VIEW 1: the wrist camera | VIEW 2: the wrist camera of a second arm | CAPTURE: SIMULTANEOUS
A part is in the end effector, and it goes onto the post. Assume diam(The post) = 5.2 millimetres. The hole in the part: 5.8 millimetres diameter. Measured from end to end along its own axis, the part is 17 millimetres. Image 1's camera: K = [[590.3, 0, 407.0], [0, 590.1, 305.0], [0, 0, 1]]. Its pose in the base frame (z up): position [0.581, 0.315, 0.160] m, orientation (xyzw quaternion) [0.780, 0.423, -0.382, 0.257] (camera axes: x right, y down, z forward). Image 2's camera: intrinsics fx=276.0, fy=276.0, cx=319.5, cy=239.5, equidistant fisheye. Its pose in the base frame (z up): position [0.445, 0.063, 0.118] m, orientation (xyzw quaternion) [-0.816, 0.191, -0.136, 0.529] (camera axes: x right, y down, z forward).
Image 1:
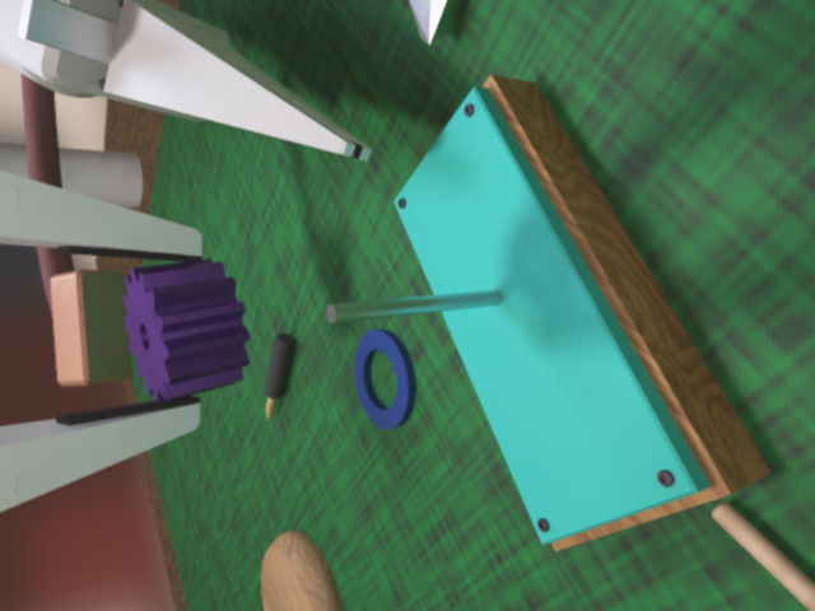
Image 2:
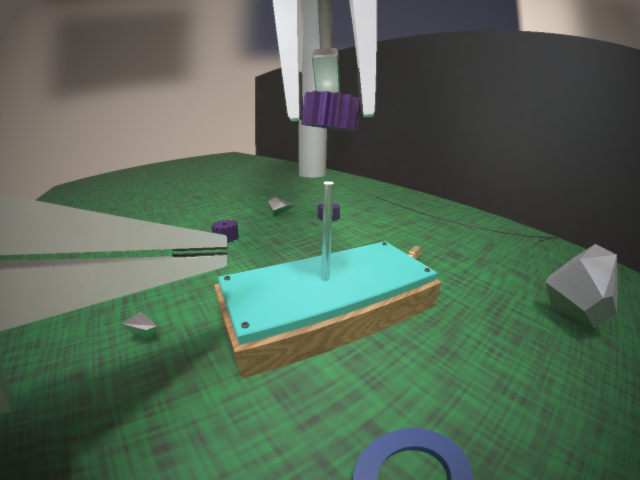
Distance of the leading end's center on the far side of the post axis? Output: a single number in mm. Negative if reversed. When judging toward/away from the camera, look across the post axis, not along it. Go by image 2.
2.7
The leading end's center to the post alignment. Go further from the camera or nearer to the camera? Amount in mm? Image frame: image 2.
Nearer, 2.7 mm
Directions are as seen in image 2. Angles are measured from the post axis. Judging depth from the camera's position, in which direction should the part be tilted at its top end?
Toward the camera's position
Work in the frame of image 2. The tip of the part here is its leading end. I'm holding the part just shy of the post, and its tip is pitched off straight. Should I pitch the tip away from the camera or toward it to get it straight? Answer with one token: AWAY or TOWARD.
AWAY
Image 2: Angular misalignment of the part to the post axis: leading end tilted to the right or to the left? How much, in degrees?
Left, 5°
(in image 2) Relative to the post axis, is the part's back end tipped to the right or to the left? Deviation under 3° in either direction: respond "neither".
Right
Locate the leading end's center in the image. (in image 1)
[221, 321]
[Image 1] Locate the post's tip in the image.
[331, 313]
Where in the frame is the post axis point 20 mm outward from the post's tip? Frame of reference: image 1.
[258, 320]
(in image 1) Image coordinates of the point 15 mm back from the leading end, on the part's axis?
[155, 334]
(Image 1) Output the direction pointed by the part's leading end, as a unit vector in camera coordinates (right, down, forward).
[0.76, -0.17, 0.62]
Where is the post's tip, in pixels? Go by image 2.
[328, 182]
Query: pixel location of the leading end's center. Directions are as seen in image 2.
[328, 127]
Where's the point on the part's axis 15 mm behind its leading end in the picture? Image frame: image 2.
[332, 100]
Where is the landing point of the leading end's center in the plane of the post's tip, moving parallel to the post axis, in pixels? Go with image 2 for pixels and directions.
[327, 181]
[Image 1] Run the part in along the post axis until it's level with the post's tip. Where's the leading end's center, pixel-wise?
[335, 311]
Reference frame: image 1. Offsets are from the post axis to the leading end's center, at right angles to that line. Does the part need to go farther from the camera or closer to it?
Farther from the camera, by 2.7 mm.
